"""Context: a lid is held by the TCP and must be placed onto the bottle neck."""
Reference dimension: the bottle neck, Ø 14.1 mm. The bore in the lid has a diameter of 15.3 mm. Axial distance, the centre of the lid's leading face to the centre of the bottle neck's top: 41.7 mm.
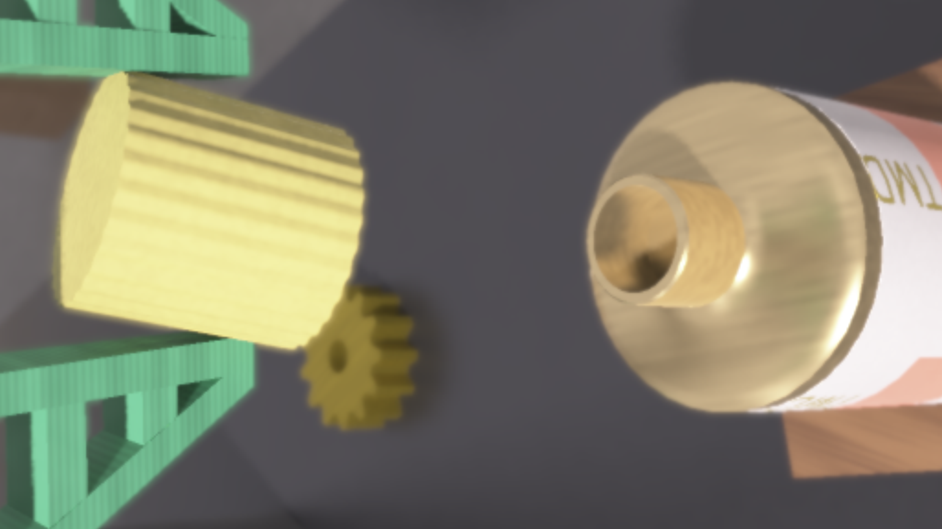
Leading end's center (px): (309, 236)
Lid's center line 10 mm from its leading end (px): (198, 210)
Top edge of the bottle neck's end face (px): (638, 173)
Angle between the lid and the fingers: 21°
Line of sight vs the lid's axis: 67°
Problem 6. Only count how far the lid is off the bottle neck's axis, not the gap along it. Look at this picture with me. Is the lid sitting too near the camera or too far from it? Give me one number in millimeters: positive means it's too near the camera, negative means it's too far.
+2 mm
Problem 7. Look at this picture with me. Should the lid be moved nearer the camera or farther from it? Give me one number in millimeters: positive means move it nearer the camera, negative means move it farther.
-2 mm
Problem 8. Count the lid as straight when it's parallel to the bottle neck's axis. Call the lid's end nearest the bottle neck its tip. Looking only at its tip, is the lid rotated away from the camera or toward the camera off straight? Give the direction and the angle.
Toward the camera, 8°
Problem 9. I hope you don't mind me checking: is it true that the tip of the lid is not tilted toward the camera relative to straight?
No
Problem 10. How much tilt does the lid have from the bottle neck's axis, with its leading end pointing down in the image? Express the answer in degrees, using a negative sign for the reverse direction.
8
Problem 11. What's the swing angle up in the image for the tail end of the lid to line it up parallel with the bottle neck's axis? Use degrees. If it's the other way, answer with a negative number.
-8
